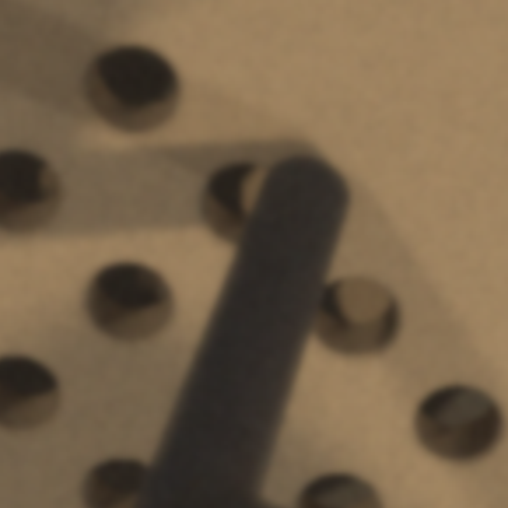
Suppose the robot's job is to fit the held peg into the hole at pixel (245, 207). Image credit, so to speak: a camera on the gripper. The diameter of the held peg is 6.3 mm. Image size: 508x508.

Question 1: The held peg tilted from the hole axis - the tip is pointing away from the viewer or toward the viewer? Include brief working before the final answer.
If it were straight, the held peg would be seen about 23° from end-on
It's seen about 30° from end-on
Its tail end leans 30 - 23 = 7° away from the viewer, so its tip points toward the viewer
Final answer: Toward

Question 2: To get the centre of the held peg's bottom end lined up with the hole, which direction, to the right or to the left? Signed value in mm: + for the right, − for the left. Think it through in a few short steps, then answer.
Tip at (305, 195), hole at (245, 207)
Gap along the axis ≈ 2.5 mm
Pushed straight in, it lands at (306, 182)
Its miss has a component of 57.9 px to the right
Scale that way ≈ 13.97 px/mm
Offset = 57.9 / 13.97 = 4.1 mm
Final answer: -4.1

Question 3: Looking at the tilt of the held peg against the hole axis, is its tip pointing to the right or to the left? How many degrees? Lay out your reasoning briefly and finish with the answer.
Tip at (305, 195)
30 mm back along its center line: (219, 440)
If it were straight, that would be at (292, 399)
The difference has a component of 68.4 px to the left
At about 17.55 px/mm, that's 68.4 / 17.55 = 3.9 mm
Its tail end leans asin(3.9 / 30) = 7° that way, so its tip points to the right
Final answer: 7° right

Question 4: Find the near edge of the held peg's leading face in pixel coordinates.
(309, 155)

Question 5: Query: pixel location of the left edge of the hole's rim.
(200, 203)

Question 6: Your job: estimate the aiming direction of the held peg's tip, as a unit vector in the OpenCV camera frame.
[0.21, -0.51, 0.84]

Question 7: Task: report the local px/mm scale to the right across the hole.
13.9

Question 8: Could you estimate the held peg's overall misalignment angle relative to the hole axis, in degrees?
10
